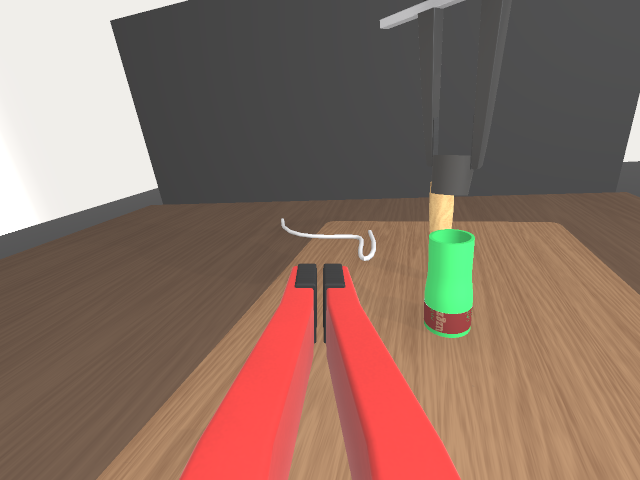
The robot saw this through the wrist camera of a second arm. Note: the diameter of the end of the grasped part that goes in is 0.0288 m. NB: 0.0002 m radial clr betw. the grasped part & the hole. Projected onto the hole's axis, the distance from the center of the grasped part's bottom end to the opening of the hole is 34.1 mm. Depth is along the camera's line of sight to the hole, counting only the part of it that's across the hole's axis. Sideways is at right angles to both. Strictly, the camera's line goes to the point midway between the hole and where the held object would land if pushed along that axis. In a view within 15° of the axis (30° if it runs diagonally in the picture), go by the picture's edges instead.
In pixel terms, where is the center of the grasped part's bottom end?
(449, 193)
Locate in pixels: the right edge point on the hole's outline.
(471, 237)
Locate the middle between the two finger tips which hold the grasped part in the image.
(452, 167)
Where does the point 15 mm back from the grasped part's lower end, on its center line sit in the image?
(451, 174)
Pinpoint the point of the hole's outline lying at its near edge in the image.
(451, 243)
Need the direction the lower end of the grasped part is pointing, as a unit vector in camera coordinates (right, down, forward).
[-0.04, 0.97, 0.24]
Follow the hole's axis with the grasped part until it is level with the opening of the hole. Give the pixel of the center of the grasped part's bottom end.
(447, 234)
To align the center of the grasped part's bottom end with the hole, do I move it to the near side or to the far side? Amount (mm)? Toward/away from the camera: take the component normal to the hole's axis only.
Unclear from this view: somewhere between 8 mm to the near side and 2 mm to the far side. I'd look again from closer, or from another side.
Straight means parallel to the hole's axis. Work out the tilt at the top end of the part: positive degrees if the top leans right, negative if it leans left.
+4°
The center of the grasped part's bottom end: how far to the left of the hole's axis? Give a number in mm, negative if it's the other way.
3
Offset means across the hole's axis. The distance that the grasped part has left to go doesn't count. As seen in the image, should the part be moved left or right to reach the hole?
Right
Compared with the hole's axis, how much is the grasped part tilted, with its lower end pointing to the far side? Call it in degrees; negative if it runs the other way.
-10
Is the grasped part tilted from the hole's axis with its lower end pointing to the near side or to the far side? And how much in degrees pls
Near side, 10 deg
